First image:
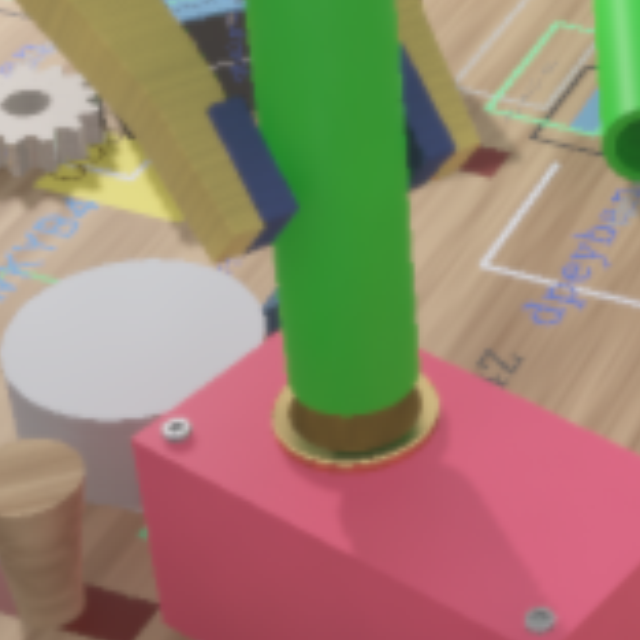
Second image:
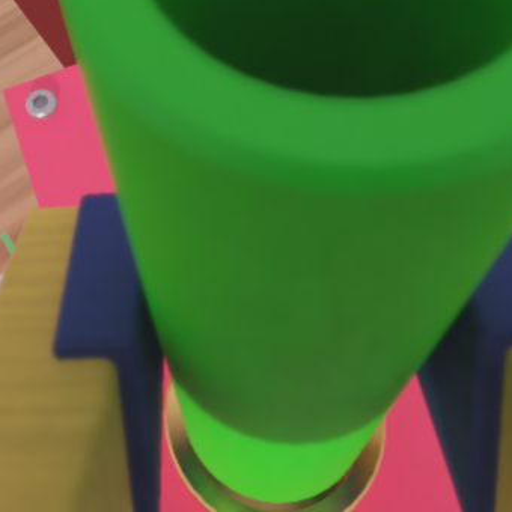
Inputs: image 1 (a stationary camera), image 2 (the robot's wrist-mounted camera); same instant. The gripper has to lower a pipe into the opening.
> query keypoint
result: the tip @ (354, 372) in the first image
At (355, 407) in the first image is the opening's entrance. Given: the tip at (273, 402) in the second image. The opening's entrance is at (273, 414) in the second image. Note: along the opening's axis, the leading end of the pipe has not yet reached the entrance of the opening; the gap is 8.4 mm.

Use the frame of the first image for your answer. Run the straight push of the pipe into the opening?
Yes. It's lined up and straight, so guide it straight in.
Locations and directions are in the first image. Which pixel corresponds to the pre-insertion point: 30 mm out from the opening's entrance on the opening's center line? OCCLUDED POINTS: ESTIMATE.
(344, 280)
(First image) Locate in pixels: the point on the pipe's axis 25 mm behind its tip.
(344, 264)
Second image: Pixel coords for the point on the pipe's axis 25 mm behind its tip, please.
(279, 356)
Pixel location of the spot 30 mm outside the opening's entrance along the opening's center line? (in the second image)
(281, 363)
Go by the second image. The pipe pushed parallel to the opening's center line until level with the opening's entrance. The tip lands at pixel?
(271, 414)
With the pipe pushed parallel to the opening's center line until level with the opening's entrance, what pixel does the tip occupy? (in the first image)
(357, 406)
